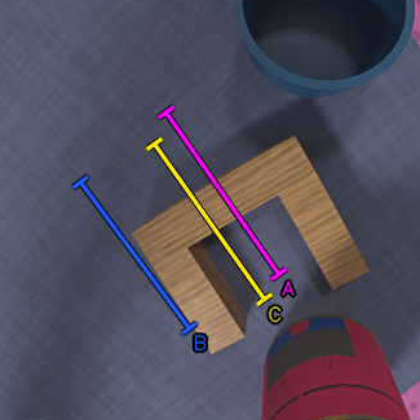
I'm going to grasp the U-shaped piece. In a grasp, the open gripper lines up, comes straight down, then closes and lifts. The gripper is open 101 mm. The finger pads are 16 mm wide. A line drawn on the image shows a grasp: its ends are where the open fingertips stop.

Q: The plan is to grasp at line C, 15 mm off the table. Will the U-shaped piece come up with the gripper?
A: Yes
